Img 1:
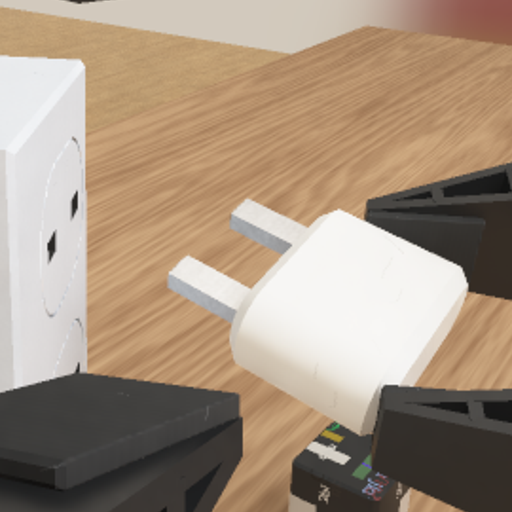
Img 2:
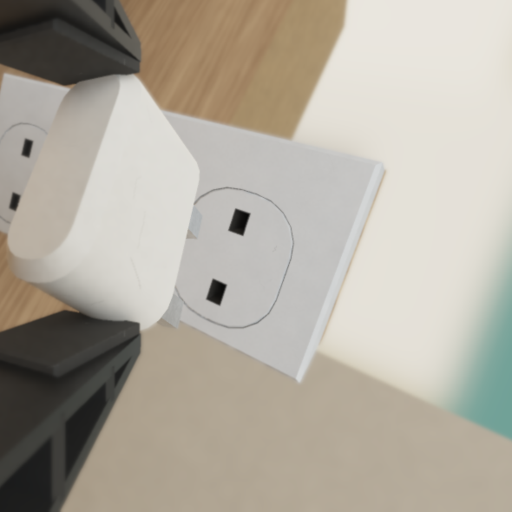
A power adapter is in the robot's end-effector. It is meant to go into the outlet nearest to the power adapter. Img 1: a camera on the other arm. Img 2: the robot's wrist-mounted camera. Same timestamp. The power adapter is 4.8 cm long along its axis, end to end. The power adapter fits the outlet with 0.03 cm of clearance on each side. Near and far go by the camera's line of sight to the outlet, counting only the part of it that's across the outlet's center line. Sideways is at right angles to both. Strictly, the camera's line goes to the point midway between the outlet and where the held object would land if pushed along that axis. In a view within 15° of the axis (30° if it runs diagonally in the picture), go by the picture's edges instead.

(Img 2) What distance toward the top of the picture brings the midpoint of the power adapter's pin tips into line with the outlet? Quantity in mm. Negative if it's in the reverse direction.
-0.9

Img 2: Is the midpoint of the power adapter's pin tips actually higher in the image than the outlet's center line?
Yes

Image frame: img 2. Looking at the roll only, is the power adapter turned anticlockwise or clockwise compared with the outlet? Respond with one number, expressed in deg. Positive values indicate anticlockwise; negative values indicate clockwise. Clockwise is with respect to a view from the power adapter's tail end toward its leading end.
18

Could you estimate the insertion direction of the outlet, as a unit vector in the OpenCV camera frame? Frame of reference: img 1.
[-0.99, -0.06, 0.09]

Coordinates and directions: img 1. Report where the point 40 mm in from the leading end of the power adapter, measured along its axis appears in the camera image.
[387, 334]

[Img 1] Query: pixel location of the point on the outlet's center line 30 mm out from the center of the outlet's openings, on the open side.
[210, 234]

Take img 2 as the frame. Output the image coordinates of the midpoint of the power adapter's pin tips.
[184, 269]

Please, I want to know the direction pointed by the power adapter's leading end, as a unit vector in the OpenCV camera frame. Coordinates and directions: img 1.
[-0.81, -0.41, 0.42]

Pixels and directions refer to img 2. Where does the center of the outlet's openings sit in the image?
[227, 257]

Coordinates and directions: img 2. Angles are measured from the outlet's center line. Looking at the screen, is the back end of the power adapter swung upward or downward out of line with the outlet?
upward

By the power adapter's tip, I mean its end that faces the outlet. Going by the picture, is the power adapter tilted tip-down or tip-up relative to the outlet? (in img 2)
tip-down

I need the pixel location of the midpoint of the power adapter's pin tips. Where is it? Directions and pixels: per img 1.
[207, 240]

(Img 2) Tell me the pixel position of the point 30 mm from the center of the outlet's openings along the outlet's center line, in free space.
[187, 272]

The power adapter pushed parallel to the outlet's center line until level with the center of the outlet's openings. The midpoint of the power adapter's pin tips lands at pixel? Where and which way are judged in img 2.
[223, 255]

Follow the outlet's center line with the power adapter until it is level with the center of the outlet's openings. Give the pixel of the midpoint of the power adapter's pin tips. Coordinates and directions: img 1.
[63, 230]

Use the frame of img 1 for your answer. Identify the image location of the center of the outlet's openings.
[63, 224]

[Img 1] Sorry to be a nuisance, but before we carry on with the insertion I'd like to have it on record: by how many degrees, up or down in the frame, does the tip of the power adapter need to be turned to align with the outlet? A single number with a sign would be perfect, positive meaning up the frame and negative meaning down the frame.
-22°
